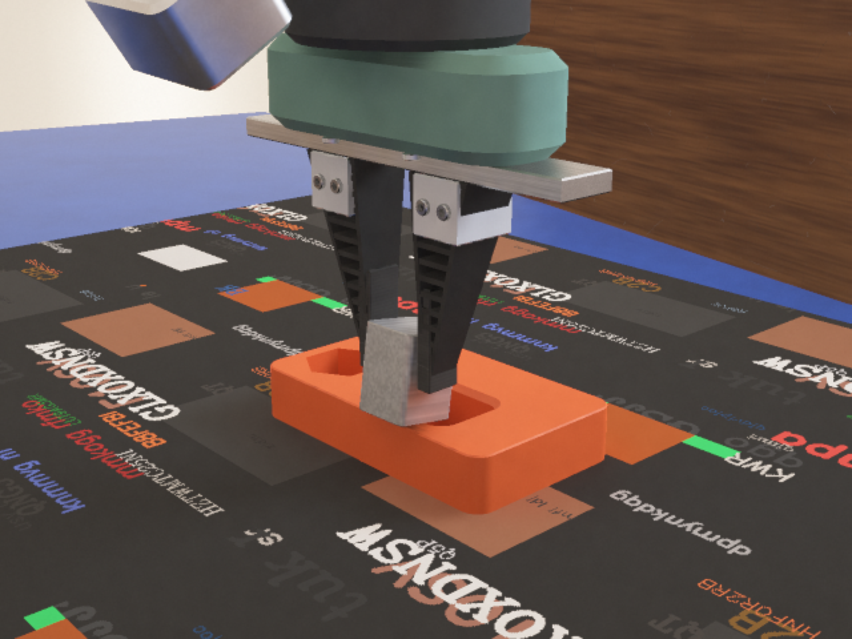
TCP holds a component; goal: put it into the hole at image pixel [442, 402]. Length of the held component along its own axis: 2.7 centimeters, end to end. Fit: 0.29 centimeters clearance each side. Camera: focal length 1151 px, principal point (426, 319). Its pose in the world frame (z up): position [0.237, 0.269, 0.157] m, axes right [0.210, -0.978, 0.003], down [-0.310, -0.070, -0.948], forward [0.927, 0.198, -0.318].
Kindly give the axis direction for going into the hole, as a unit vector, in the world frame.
[0.00, 0.00, -1.00]

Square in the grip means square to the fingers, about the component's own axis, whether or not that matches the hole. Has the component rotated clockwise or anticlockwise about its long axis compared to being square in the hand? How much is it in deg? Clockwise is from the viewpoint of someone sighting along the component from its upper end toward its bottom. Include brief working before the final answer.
Across its bottom, its midline runs from (378, 418) to (428, 409)
Square in the fingers, that would run from (378, 418) to (428, 409)
So it's rolled about 0°
Answer: 0°

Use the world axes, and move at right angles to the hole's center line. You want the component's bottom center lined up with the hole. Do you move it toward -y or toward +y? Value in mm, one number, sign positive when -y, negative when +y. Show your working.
Move to the right ≈ 11.8 mm, along [0.21, -0.98, 0.00]
Move away from the viewer ≈ 13.4 mm, along [0.98, 0.21, 0.00]
y: 11.8 × -0.98 + 13.4 × 0.21 = -8.8 mm
Answer: 8.8

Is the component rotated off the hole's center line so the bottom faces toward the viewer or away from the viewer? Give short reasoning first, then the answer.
If it were straight, the component would be seen about 67° from end-on
It's seen about 74° from end-on
Its upper end leans 74 - 67 = 7° away from the viewer, so its bottom points toward the viewer
Answer: Toward

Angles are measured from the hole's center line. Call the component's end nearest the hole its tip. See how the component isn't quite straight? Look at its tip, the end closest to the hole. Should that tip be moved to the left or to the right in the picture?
Right

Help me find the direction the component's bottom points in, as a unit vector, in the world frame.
[-0.14, 0.07, -0.99]

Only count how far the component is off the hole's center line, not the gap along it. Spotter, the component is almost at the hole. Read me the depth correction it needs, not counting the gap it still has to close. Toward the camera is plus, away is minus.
-13.4 mm

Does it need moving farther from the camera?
Yes.

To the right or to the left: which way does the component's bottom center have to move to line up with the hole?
Right
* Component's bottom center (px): (403, 413)
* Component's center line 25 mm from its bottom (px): (412, 333)
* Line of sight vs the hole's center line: 67°
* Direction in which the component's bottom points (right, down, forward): [-0.10, 0.97, 0.20]
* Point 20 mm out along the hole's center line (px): (442, 342)
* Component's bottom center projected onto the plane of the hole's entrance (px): (403, 419)
